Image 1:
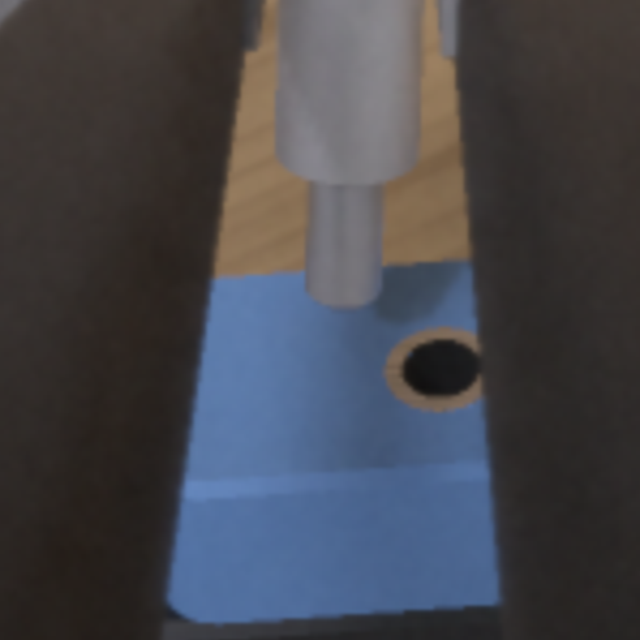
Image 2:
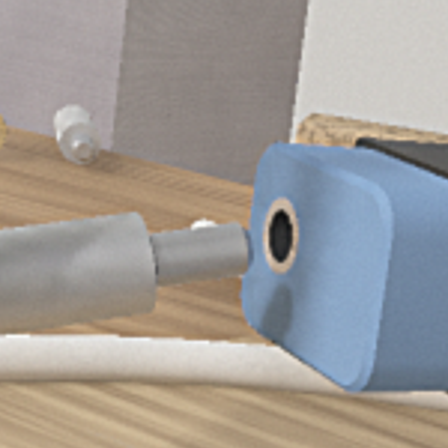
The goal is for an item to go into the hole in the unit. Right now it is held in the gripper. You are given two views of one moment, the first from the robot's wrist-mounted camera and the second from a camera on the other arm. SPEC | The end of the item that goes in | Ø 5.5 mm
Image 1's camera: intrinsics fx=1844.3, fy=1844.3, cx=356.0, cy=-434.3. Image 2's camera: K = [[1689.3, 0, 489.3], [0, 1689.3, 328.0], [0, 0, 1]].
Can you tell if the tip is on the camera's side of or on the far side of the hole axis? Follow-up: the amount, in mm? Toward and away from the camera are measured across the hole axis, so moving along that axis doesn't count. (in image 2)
6 mm to the camera's side

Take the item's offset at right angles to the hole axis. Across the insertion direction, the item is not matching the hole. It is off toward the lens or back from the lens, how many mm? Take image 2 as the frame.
Toward the lens, 6 mm.

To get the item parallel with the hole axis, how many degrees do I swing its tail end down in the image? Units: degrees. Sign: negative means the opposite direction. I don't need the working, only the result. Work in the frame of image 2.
-10

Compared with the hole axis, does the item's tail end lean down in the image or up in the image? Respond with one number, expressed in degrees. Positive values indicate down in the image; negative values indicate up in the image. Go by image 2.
+10

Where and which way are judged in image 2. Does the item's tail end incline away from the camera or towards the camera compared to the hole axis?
Away

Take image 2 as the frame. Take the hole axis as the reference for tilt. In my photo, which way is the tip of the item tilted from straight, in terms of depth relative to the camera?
Toward the camera

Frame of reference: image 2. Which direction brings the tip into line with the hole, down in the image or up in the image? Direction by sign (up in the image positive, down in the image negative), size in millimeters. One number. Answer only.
+1

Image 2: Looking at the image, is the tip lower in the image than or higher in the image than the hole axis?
Lower

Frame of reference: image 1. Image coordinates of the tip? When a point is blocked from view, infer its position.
(342, 297)

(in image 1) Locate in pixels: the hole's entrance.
(441, 368)

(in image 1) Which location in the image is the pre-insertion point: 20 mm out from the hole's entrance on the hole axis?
(418, 137)

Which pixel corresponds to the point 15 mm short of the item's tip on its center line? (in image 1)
(348, 97)

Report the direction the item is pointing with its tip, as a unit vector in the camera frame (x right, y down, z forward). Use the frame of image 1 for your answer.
[-0.03, 0.99, 0.13]

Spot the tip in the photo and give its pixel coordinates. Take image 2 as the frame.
(247, 247)

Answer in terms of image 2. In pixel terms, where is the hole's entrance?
(280, 236)

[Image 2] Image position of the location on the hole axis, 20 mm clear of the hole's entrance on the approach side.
(104, 229)

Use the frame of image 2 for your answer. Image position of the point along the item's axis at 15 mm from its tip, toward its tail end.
(102, 268)

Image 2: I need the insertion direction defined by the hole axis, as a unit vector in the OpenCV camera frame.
[0.83, 0.00, 0.56]

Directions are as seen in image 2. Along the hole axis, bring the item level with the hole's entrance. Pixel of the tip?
(308, 249)

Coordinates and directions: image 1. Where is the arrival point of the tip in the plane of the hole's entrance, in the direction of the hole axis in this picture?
(352, 376)

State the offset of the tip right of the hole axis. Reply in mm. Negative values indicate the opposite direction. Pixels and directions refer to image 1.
-6

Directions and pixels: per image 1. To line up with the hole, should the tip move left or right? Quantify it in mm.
6 mm right
